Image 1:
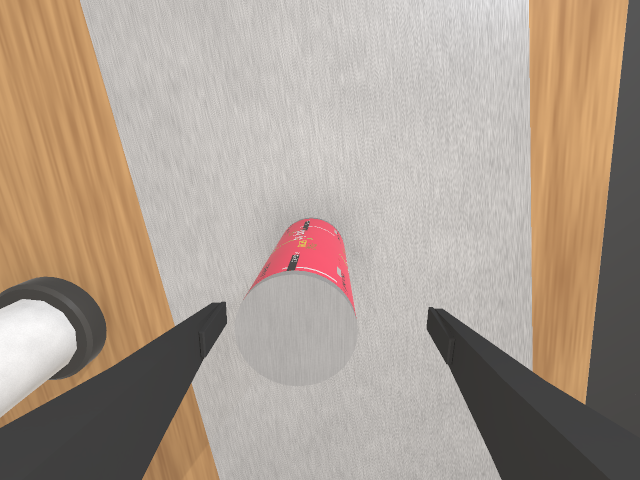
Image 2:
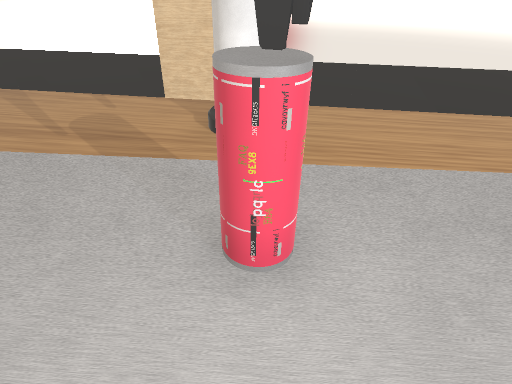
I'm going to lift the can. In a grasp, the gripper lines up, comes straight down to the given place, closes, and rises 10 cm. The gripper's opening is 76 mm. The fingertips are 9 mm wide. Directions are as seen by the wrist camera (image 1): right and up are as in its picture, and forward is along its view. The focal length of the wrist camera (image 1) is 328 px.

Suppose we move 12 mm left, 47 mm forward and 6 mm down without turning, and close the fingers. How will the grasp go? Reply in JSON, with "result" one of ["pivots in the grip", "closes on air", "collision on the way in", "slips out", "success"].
{"result": "success"}
